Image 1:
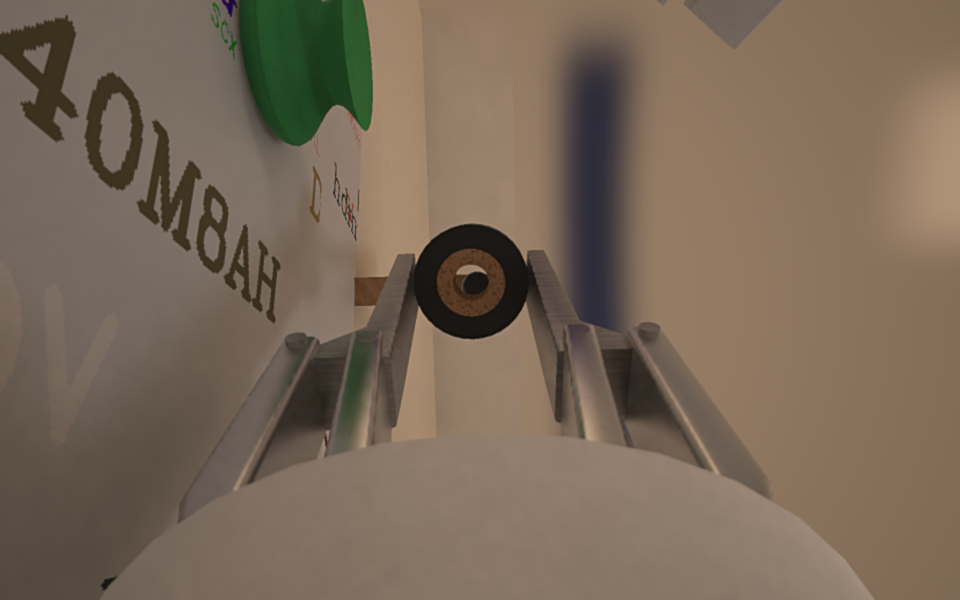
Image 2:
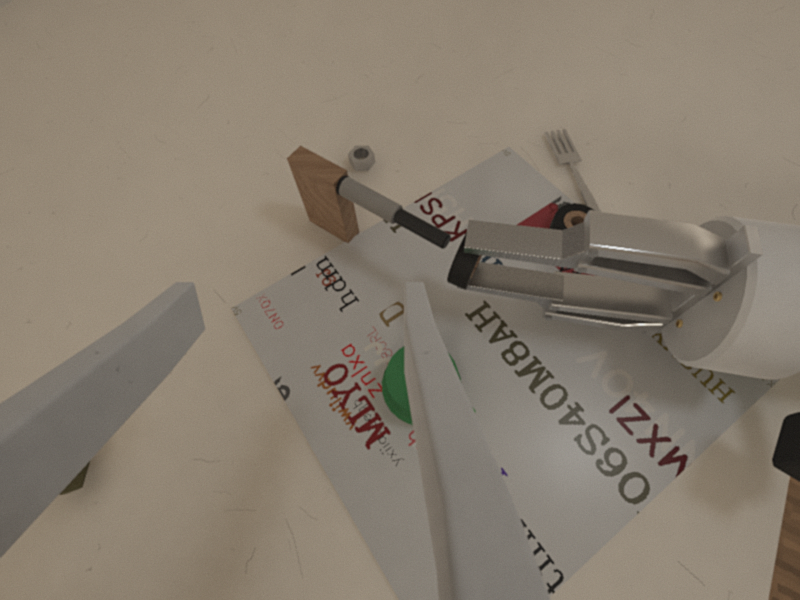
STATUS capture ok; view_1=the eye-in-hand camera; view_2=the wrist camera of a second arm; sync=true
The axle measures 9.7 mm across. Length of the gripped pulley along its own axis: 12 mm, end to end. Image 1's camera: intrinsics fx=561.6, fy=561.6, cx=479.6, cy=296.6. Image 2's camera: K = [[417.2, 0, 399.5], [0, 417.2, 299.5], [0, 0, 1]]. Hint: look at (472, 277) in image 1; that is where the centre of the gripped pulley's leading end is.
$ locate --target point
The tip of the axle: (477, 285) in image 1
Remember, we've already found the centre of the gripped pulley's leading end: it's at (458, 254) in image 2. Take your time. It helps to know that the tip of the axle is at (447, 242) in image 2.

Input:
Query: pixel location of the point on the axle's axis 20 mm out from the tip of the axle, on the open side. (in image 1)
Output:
(478, 284)

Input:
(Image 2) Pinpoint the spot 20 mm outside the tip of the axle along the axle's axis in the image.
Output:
(476, 258)

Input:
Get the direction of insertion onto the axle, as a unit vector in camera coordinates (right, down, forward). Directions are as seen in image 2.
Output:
[-0.82, -0.50, 0.28]

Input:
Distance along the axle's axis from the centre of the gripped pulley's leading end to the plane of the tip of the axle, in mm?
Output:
9.6 mm

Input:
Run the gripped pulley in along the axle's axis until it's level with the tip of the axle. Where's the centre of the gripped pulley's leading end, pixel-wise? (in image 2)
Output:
(444, 246)

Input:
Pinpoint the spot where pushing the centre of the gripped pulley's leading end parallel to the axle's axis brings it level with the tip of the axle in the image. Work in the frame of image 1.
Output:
(472, 278)

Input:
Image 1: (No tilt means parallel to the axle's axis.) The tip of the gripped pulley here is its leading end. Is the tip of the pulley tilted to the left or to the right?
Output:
The tip is tilted to the right.

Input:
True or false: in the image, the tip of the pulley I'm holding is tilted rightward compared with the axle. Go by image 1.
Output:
True

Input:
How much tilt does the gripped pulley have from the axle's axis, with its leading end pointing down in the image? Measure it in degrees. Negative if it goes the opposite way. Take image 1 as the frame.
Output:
-9

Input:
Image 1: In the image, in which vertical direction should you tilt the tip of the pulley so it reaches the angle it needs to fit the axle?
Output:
Down

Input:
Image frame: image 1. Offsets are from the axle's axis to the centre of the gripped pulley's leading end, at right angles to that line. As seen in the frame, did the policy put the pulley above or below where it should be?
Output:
Above

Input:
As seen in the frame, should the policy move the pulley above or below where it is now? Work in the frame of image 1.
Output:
Below

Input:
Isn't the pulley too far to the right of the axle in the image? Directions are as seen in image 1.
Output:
No

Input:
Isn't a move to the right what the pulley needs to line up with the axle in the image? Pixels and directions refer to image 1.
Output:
Yes
